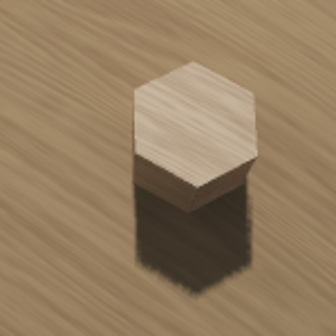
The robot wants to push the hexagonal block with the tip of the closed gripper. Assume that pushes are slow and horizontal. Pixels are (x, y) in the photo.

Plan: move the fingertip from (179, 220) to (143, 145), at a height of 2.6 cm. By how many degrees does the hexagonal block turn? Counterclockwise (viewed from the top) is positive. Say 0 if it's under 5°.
-32
